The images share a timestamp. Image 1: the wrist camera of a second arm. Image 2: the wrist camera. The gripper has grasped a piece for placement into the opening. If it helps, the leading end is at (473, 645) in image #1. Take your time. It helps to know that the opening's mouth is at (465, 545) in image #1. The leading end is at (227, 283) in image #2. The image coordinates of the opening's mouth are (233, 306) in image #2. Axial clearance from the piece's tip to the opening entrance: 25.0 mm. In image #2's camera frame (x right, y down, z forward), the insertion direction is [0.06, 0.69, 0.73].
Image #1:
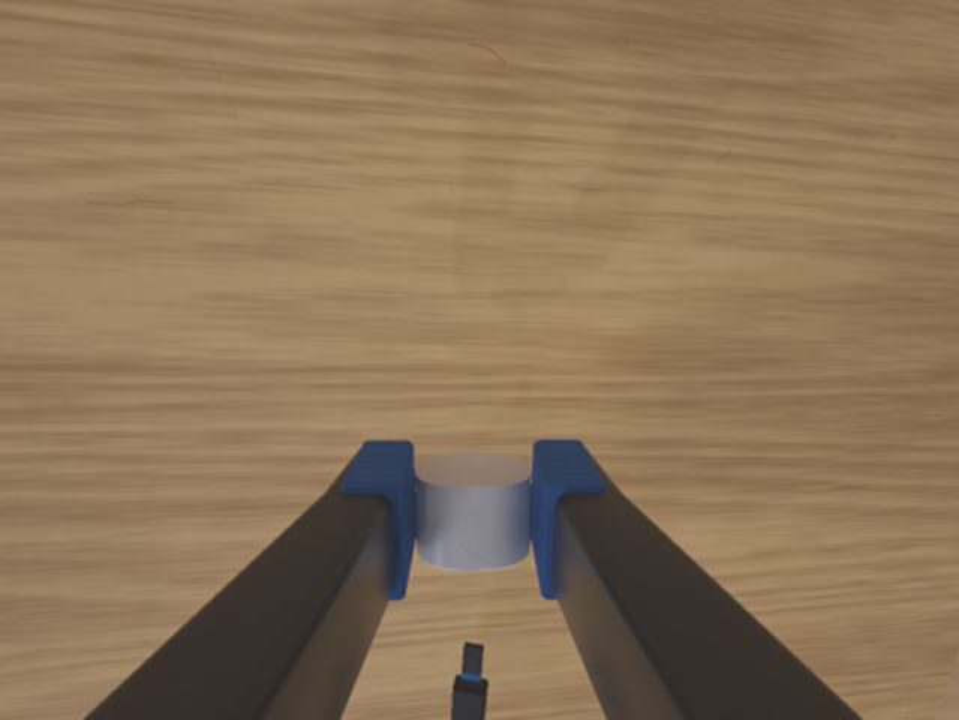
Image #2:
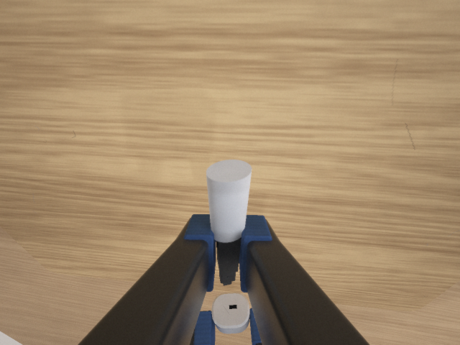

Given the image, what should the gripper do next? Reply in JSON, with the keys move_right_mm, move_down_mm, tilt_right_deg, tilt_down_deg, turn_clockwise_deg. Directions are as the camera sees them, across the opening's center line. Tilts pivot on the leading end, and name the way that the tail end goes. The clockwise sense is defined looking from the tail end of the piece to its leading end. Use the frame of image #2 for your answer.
{"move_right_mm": 1.8, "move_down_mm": 4.6, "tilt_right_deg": -4, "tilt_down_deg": -1, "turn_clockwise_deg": 9}

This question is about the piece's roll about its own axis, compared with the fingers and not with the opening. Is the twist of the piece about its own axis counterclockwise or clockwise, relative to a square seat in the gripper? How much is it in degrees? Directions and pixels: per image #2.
Hard to tell from this view: somewhere between 8° clockwise and 20° counterclockwise. A closer look or another angle would help.

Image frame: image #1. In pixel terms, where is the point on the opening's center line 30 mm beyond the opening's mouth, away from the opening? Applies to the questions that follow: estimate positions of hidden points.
(466, 684)

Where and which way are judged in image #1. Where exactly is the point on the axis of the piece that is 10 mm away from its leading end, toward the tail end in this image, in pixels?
(470, 688)

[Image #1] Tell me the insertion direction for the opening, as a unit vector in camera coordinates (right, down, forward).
[0.00, -0.99, -0.14]

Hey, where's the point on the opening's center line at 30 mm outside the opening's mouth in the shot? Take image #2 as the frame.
(230, 289)

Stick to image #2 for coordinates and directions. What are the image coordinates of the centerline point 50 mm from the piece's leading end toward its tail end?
(227, 235)

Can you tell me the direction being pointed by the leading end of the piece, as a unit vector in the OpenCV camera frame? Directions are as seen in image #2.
[-0.01, 0.68, 0.73]

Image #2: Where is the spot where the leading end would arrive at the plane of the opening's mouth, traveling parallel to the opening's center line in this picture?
(229, 298)

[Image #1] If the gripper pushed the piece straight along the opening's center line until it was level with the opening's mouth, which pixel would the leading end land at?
(473, 533)
